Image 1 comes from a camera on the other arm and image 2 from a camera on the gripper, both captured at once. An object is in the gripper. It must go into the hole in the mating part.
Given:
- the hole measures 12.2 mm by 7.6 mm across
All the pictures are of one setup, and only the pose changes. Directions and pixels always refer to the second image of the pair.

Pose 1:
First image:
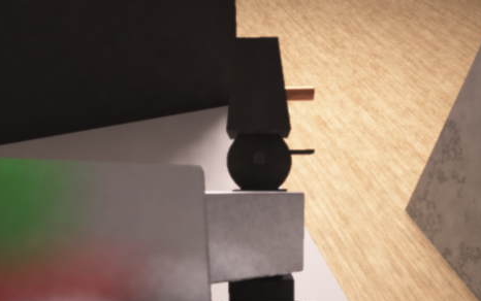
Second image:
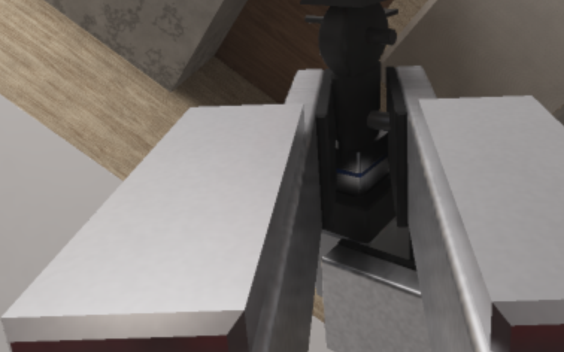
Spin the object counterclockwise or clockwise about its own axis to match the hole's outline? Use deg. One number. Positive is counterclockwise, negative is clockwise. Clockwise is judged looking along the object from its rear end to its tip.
0

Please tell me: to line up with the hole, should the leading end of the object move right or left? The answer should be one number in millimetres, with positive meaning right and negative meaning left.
0.0

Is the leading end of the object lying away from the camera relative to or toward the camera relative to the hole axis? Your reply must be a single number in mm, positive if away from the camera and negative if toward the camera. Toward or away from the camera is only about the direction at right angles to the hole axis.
0.0

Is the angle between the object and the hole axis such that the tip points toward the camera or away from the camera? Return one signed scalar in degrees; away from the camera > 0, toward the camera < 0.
0

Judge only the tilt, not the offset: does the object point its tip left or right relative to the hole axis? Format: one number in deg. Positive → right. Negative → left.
0
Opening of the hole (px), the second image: (361, 181)
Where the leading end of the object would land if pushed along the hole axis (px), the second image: (361, 181)

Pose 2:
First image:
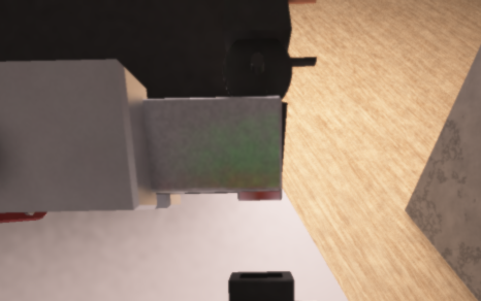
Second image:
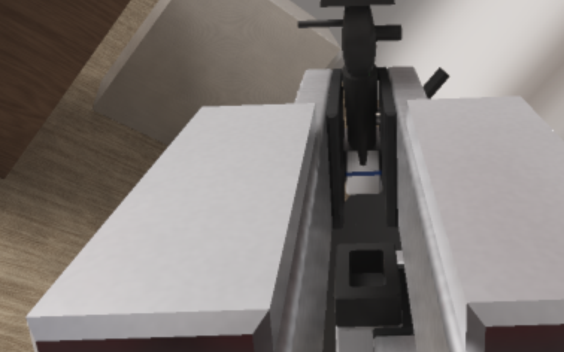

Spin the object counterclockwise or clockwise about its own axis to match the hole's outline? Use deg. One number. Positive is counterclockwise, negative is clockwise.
0

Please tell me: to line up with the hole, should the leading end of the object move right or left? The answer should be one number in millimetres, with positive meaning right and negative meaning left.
0.0

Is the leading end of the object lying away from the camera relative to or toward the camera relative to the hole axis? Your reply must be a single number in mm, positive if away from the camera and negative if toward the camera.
0.0

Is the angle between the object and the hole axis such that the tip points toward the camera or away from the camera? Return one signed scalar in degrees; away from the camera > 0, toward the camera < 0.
0

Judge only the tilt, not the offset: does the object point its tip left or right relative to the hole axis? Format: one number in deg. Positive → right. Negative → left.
0
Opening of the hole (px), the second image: (366, 267)
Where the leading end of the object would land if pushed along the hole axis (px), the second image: (366, 267)

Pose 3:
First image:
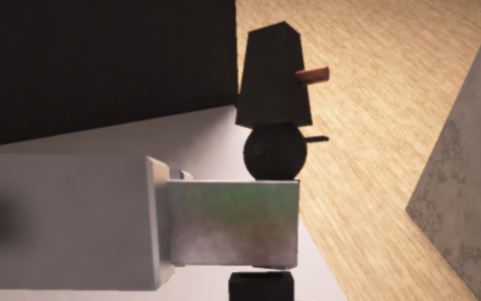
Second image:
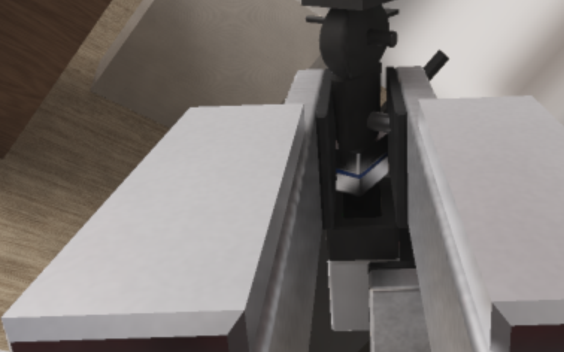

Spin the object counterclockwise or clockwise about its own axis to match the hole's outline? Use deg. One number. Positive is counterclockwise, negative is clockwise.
32

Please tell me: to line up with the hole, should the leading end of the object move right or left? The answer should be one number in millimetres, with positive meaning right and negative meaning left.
0.1

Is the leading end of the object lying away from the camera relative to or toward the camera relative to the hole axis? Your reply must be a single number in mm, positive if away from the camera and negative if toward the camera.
3.8

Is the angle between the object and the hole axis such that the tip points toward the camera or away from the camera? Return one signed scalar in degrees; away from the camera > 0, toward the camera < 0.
0

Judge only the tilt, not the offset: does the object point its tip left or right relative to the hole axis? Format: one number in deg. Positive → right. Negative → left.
0
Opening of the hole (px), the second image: (361, 200)
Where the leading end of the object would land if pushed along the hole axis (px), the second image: (360, 190)
